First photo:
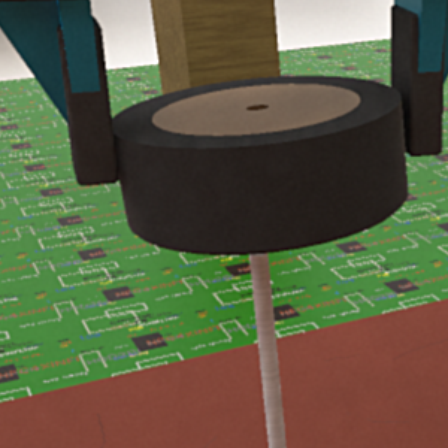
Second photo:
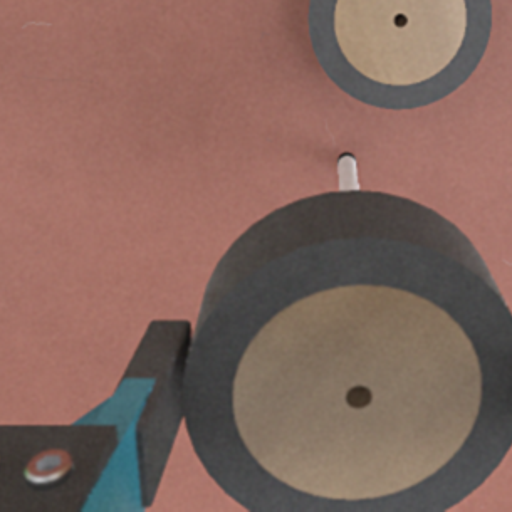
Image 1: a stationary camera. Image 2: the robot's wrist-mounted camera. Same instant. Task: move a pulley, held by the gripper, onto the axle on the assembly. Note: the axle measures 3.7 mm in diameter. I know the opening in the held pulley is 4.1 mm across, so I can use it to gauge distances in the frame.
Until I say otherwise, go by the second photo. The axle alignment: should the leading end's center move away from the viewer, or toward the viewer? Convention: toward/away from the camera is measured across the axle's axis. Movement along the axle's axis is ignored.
Away

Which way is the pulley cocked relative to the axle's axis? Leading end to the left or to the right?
Left

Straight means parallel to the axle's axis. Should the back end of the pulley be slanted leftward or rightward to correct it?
It should be slanted leftward.

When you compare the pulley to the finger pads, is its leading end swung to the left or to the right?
Left
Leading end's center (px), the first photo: [270, 205]
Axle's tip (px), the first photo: [258, 253]
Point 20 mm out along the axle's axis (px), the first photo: [248, 155]
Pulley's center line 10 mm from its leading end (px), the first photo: [263, 154]
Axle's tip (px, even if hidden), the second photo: [358, 325]
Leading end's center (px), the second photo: [350, 327]
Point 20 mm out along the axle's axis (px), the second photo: [363, 390]
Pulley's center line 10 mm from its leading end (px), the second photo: [354, 361]
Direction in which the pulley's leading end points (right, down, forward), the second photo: [-0.08, -0.27, 0.96]
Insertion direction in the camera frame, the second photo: [-0.04, -0.26, 0.97]
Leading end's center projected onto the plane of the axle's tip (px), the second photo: [348, 293]
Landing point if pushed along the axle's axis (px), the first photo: [276, 263]
